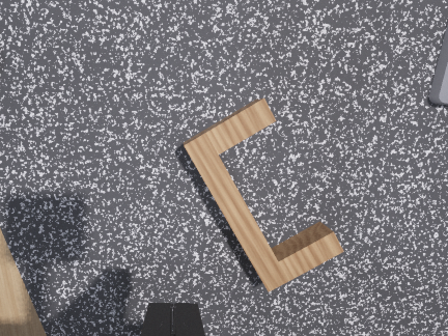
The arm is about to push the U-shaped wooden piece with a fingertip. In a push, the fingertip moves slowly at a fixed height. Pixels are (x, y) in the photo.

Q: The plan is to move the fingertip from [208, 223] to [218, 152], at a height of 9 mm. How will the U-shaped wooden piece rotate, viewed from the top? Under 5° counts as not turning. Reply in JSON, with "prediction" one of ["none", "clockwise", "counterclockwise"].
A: {"prediction": "clockwise"}
